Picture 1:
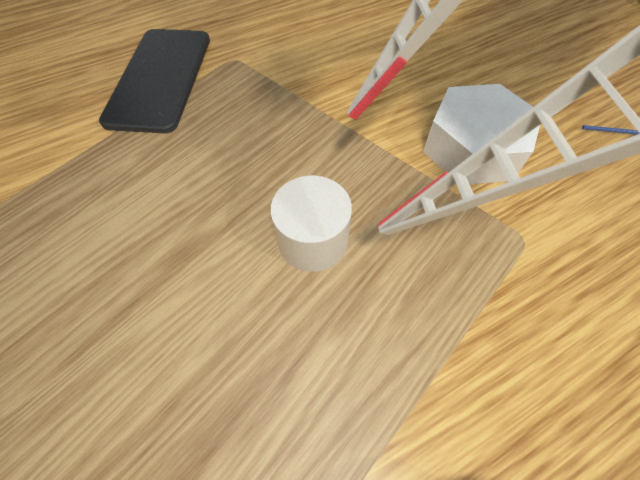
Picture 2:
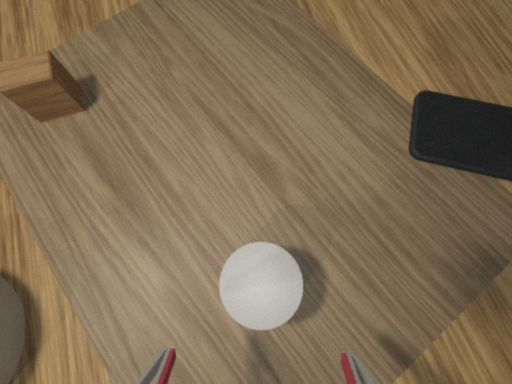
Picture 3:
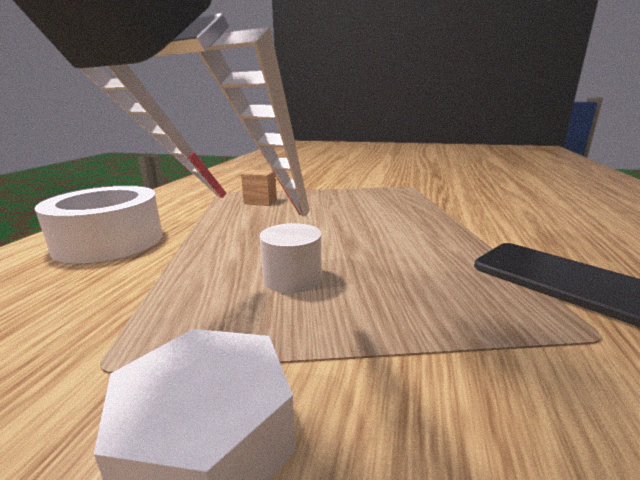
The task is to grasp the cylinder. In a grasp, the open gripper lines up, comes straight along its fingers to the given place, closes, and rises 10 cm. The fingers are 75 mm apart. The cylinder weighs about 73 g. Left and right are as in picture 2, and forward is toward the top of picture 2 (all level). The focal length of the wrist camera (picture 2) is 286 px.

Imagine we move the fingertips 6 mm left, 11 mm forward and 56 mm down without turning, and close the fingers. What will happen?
It slips out as the fingers close.
